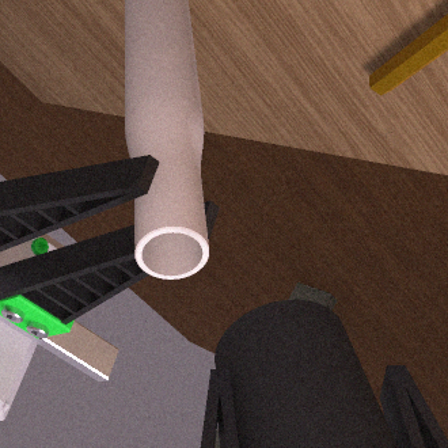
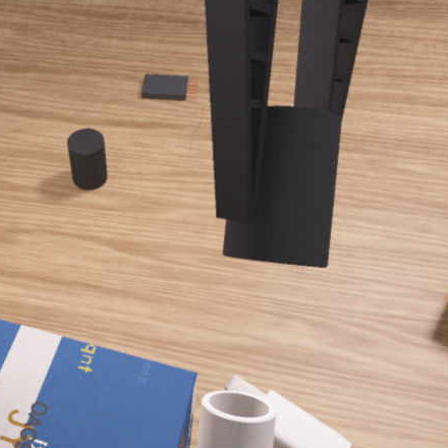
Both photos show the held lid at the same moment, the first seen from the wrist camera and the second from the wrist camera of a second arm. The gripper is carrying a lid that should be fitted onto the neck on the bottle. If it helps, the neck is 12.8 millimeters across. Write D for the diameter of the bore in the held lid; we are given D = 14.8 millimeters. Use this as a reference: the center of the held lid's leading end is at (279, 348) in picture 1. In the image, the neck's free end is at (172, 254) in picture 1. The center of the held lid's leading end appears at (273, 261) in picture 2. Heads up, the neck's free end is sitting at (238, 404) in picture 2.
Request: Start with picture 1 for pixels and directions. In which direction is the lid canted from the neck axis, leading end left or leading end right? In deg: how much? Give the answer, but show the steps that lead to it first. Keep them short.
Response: Leading end at (279, 348)
10 mm back along its center line: (300, 405)
If it were straight, that would be at (291, 410)
The difference has a component of 9.3 px right
At about 7.4 px/mm, that's 9.3 / 7.4 = 1.3 mm
Its back end leans asin(1.3 / 10) = 7° that way, so its leading end points left
So: left, 7 deg
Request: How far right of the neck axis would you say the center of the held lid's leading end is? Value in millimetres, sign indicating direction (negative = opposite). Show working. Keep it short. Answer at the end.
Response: Leading end at (279, 348), neck at (172, 254)
Gap along the axis ≈ 23.3 mm
Pushed straight on, it lands at (258, 232)
Its miss has a component of 88.6 px right
Scale that way ≈ 5.87 px/mm
Offset = 88.6 / 5.87 = 15.1 mm
So: 15.1
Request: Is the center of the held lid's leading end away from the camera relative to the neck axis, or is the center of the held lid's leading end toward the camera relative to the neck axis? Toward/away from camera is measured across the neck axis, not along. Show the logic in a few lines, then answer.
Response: Picture 1: leading end at (279, 348), neck at (172, 254)
Picture 2: leading end at (273, 261), neck at (238, 404)
Let g be the gap along the axis, d the offset away from picture 1's camera, and s the offset to the right in picture 1
s ≈ 15.1 mm
In picture 1 it looks 14.1 mm out along the axis: 0.73 g + 0.69 d - 0.05 s = 14.1
In picture 2 it looks 27.2 mm out along the axis: 0.93 g - 0.16 d + 0.34 s = 27.2
Solving: g = 23.2 mm, d = -3.0 mm
So: toward
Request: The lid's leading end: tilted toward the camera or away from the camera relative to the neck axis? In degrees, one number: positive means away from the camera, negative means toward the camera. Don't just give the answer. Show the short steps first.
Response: Leading end at (279, 348)
10 mm back along its center line: (300, 405)
If it were straight, that would be at (291, 410)
The difference has a component of 2.7 px toward the camera
At about 4.47 px/mm, that's 2.7 / 4.47 = 0.6 mm
Its back end leans asin(0.6 / 10) = 3° that way, so its leading end points away from the camera
So: 3
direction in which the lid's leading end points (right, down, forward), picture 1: [-0.14, -0.46, 0.87]
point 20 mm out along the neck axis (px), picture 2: (249, 292)
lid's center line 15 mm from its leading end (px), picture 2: (281, 183)
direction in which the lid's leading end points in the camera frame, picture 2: [-0.11, 0.99, -0.03]
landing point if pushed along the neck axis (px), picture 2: (261, 378)
